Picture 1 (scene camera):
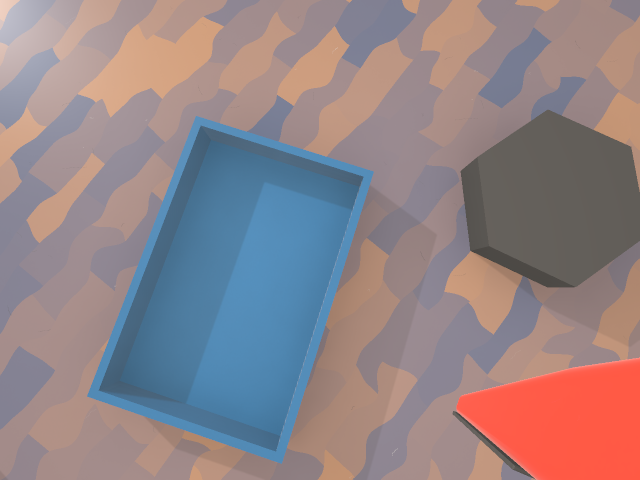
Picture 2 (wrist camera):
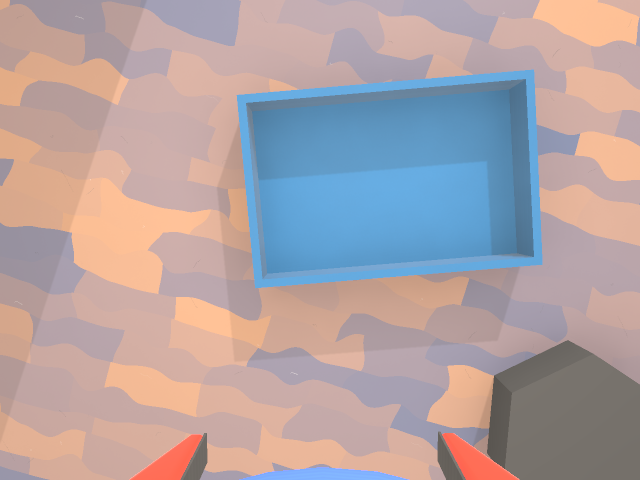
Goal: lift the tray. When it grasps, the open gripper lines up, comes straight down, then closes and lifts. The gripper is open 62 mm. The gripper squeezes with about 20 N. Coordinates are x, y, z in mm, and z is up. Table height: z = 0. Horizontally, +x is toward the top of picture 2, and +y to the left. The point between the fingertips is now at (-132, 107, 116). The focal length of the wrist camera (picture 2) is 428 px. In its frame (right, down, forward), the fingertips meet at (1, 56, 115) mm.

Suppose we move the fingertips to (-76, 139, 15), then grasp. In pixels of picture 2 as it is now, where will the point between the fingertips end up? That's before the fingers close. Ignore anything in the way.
(256, 223)

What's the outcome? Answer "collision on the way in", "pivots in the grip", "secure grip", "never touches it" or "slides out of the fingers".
secure grip

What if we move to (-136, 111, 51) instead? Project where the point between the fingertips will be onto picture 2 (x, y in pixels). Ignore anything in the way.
(312, 368)

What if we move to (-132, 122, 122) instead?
(263, 456)

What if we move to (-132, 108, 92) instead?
(319, 405)

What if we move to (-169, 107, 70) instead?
(321, 472)

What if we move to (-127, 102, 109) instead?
(340, 413)

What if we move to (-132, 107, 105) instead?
(322, 426)
